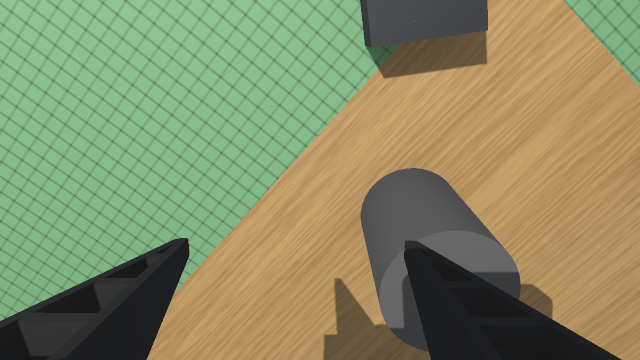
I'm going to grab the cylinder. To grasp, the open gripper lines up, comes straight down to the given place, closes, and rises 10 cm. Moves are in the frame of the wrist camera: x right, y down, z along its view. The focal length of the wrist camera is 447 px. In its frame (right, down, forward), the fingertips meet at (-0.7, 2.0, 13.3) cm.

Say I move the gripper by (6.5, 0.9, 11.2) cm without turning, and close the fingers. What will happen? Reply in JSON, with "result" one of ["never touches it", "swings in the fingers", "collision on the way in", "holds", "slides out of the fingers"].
{"result": "collision on the way in"}

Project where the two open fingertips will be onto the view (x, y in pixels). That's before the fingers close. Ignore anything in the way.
(368, 231) and (484, 232)

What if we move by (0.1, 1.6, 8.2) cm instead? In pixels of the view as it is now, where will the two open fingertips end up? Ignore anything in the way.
(240, 254) and (373, 256)

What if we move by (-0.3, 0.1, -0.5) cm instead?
(175, 251) and (398, 253)
